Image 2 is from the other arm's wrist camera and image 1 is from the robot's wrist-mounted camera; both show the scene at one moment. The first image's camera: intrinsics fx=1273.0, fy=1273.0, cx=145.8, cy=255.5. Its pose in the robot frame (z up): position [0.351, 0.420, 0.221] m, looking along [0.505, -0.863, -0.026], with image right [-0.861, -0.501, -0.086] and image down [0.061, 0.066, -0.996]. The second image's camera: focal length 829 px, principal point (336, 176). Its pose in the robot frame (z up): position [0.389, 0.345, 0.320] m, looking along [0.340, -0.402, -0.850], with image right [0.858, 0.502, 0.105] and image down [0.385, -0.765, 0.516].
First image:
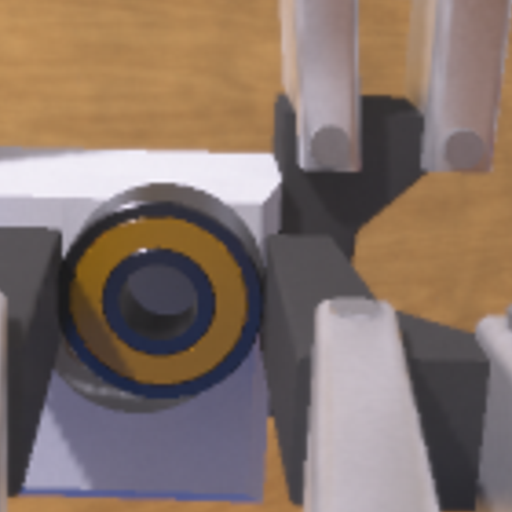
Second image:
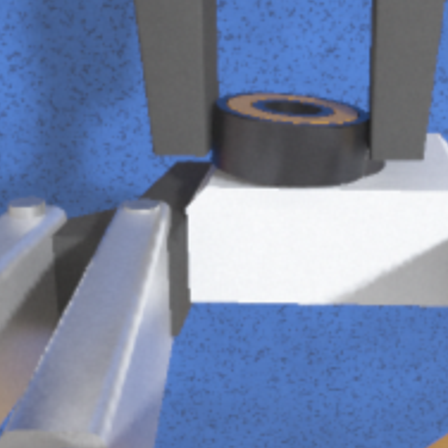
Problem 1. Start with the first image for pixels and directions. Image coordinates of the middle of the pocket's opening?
(137, 321)
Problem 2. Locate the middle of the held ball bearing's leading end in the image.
(165, 279)
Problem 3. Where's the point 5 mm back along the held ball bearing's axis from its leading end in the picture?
(161, 292)
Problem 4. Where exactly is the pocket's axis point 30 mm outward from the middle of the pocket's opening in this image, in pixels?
(129, 429)
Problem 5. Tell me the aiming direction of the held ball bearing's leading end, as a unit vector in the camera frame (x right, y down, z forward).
[0.11, -0.29, 0.95]
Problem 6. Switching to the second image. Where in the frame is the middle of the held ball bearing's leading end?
(288, 164)
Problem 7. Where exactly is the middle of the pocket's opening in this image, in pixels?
(310, 161)
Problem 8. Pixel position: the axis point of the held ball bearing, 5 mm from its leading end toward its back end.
(291, 131)
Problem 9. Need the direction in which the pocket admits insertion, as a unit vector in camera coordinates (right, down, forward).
[-0.02, 0.96, 0.27]
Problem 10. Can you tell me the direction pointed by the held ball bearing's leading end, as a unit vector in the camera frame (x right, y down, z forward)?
[-0.10, 0.96, 0.27]
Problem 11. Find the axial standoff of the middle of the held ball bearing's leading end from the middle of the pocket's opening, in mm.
1 mm
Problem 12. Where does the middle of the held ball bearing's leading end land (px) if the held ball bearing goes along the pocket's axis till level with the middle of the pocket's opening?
(288, 171)
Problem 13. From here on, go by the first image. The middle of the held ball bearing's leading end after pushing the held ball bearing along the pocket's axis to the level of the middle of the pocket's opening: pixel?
(165, 276)
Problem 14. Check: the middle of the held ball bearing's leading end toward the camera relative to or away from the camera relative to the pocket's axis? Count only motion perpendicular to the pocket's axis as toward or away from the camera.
Toward
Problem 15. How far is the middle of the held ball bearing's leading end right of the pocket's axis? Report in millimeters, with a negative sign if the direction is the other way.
3
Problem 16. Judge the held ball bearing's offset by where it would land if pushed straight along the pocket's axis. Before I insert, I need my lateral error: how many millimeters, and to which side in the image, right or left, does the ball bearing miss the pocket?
3 mm, right
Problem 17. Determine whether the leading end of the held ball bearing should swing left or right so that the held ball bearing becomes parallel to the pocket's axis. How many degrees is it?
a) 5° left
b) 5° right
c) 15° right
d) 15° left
a
